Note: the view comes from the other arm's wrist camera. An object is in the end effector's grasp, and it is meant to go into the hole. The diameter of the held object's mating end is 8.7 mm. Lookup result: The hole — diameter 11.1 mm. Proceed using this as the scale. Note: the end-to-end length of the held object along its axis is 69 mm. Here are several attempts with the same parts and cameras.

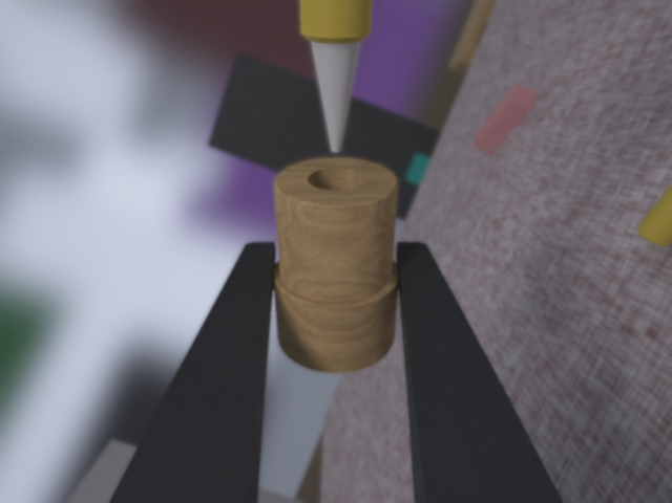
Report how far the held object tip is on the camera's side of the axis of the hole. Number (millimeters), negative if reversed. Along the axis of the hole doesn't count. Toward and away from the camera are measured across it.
0.0

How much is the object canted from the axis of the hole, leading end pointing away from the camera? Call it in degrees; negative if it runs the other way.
0

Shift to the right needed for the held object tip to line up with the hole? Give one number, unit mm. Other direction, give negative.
0.0

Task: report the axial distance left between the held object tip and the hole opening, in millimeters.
5.7 mm

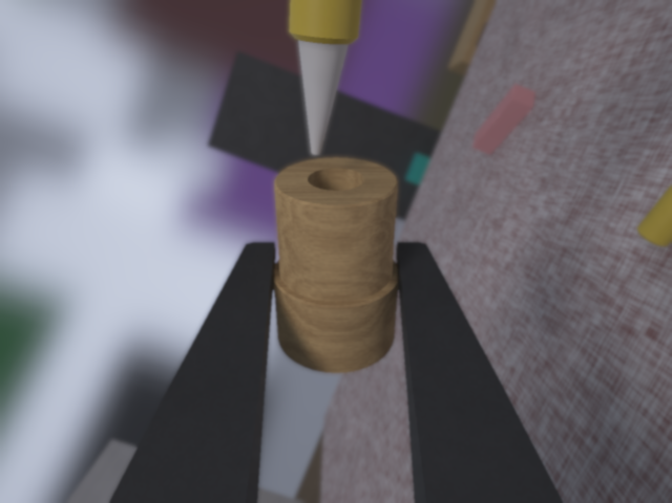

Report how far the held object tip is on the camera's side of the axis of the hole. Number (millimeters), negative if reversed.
1.1

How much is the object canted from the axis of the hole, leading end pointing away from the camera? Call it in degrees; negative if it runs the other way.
-3

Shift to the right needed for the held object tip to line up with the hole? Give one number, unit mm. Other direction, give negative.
3.8

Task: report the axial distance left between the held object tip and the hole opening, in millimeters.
5.6 mm

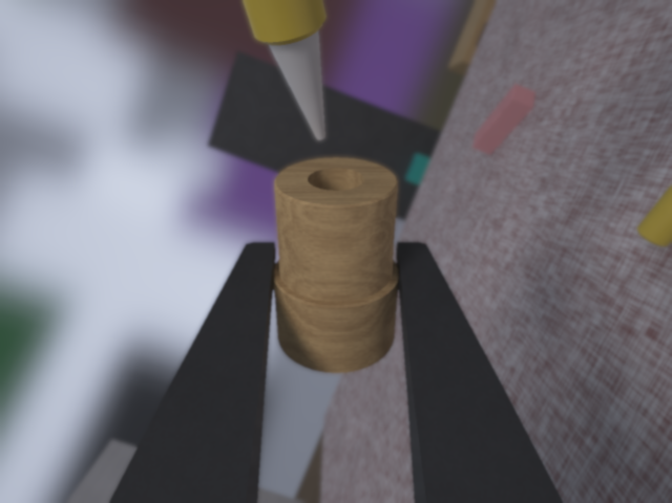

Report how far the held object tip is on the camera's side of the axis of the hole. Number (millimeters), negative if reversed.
1.0

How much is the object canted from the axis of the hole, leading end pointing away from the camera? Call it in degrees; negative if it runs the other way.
13

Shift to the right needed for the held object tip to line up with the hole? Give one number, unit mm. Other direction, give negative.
2.8

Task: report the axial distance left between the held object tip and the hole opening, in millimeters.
8.6 mm
